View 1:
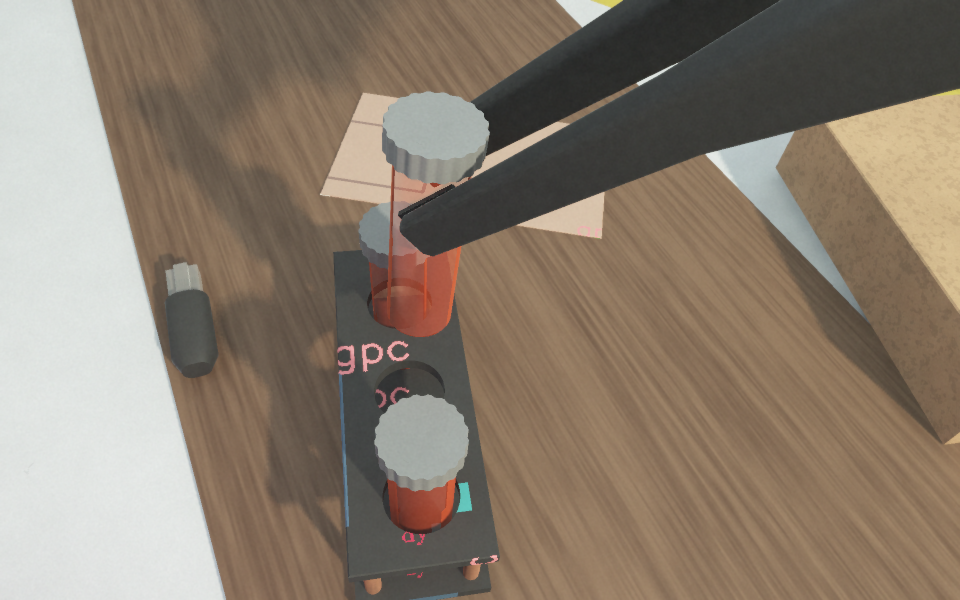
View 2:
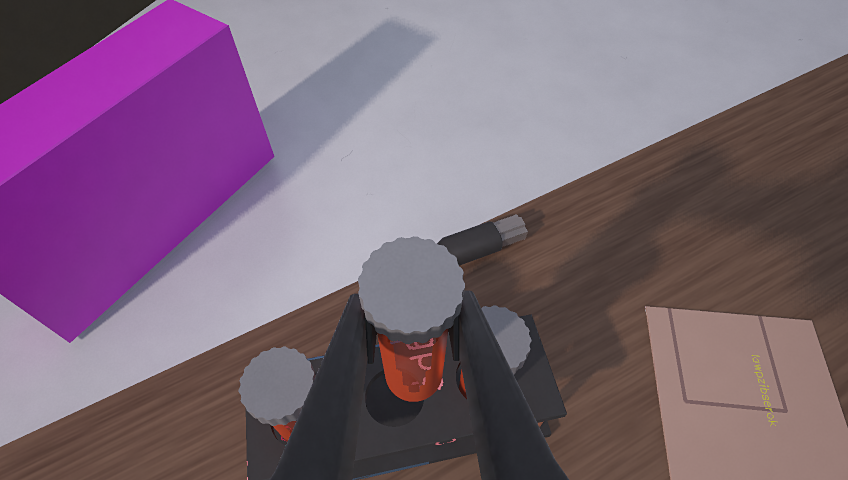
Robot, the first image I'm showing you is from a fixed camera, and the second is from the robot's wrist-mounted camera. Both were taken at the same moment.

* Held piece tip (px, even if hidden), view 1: (418, 312)
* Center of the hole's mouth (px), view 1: (409, 390)
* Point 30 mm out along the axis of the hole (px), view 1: (408, 335)
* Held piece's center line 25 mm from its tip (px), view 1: (424, 254)
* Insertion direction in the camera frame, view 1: [-0.07, 0.61, 0.79]
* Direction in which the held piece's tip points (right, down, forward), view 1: [-0.12, 0.62, 0.78]
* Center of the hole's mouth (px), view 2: (394, 396)
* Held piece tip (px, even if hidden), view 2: (413, 373)
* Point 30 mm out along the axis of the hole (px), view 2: (389, 367)
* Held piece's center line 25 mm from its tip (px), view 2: (413, 347)
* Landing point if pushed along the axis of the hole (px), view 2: (415, 402)
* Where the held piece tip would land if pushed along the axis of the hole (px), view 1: (419, 369)
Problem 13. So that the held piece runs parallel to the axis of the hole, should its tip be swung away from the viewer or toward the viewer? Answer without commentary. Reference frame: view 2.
Toward
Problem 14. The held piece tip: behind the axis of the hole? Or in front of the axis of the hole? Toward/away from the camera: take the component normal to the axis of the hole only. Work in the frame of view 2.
In front
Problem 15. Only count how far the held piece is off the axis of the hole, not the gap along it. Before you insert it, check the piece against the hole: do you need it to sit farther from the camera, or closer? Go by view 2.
Farther
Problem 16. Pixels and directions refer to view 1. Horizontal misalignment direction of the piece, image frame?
right
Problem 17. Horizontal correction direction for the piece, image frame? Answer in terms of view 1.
left
